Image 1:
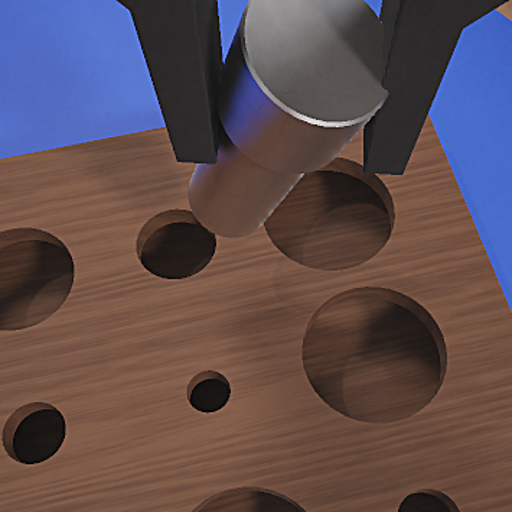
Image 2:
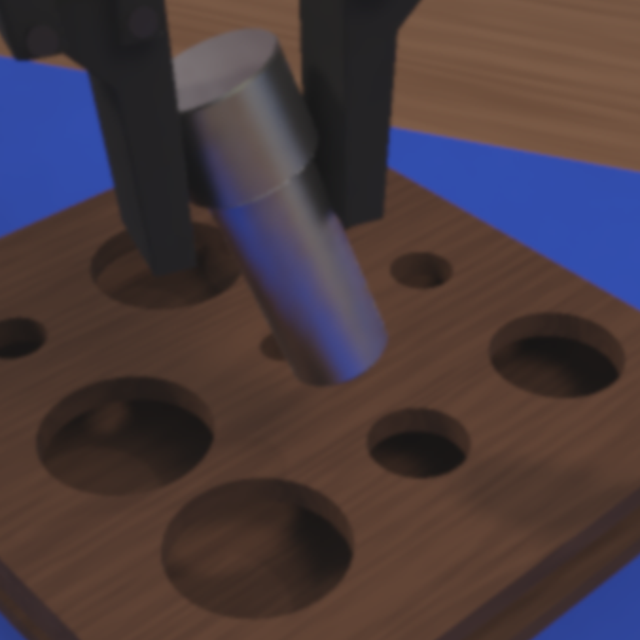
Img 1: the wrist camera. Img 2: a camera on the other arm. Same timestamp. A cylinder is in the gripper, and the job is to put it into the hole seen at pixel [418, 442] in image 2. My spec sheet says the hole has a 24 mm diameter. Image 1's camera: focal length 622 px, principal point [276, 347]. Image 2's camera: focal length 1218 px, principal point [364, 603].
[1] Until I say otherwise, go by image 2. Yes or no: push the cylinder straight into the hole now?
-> No. Swing the cylinder's top 21° right, pivoting on its tip. Move the cylinder 17.0 mm right and 5.6 mm away from the camera. Then slide it straight in.
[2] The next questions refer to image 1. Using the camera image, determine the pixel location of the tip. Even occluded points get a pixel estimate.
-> [227, 200]
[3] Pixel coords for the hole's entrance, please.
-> [176, 243]
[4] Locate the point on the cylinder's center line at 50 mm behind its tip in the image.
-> [292, 95]
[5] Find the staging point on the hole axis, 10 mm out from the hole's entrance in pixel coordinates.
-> [171, 225]
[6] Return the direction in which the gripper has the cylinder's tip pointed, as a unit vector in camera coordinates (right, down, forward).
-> [-0.31, 0.16, 0.94]
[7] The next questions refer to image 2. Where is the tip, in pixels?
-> [342, 357]
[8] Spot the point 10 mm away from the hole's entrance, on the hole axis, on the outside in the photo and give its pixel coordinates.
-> [420, 408]
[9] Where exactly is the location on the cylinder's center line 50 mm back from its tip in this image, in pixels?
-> [241, 144]
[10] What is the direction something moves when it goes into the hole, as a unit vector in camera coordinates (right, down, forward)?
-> [-0.01, 0.65, 0.76]
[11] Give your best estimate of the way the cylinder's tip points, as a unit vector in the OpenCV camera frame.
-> [0.35, 0.62, 0.70]
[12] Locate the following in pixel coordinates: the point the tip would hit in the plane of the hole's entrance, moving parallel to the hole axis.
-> [343, 457]
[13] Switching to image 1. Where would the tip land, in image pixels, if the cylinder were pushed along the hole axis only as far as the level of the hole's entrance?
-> [234, 254]
